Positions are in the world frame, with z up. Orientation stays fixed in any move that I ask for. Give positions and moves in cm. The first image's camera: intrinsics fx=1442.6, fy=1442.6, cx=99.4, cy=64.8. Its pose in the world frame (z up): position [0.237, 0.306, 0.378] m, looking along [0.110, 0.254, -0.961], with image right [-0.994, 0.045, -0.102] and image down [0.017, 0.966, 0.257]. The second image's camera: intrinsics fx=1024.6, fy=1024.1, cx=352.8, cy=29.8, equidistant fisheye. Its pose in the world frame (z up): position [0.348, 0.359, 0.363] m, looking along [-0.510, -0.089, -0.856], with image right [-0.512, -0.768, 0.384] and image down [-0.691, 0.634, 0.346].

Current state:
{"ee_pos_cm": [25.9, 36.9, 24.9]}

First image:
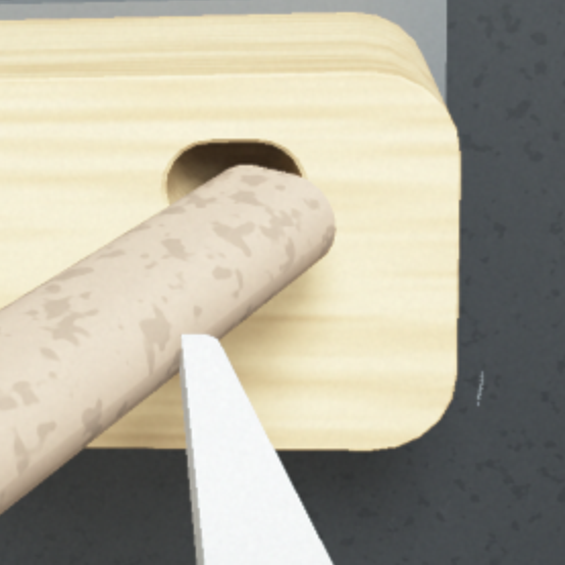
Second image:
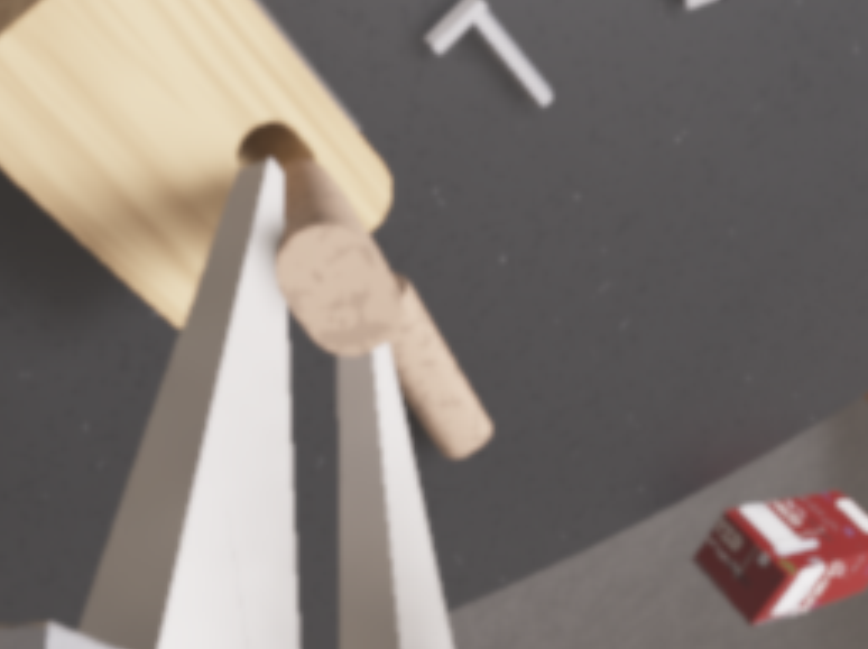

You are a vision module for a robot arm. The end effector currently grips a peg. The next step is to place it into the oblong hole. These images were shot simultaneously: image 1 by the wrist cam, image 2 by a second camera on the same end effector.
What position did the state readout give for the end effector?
[25.9, 36.9, 24.9]
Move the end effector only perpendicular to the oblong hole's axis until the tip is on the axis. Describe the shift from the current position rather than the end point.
[0.5, 0.1, 0.0]
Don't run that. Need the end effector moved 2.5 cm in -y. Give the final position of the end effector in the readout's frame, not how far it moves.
[25.9, 34.4, 24.9]
